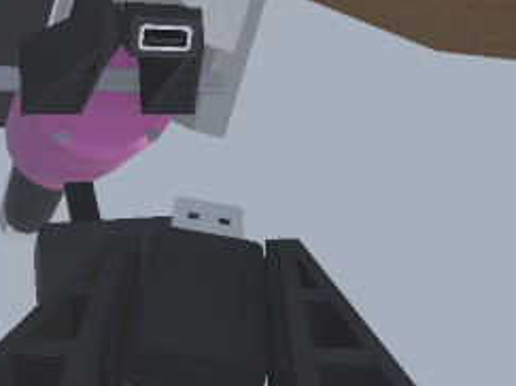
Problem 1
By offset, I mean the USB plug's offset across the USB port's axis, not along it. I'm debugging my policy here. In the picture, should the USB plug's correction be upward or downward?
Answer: Upward
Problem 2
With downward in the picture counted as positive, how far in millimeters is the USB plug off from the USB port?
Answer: +6.6 mm
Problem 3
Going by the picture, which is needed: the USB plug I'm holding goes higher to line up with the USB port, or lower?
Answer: higher
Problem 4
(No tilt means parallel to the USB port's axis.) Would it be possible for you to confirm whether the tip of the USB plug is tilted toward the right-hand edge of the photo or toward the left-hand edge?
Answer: It is tilted toward the right-hand edge.
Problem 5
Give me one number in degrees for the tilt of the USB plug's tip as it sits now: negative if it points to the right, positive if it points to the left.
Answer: -20°
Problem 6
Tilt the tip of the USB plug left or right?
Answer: Left
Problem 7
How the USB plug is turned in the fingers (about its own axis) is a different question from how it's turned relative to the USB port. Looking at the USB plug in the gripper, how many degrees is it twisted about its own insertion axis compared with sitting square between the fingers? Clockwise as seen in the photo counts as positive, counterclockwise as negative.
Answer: 11°
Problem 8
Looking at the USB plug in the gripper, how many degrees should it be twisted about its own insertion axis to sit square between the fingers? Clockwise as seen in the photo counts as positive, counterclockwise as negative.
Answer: -11°
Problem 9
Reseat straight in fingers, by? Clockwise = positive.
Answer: -11°
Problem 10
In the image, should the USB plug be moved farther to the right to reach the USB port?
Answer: Yes
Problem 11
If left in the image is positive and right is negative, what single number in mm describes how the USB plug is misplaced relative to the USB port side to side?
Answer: +11.5 mm
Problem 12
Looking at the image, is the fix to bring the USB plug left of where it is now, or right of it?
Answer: The fix is to bring it right.
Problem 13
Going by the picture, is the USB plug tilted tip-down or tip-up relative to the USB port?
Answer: tip-down
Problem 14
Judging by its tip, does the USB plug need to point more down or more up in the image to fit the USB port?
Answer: up
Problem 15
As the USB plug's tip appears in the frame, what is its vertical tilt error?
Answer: Tip tilted down
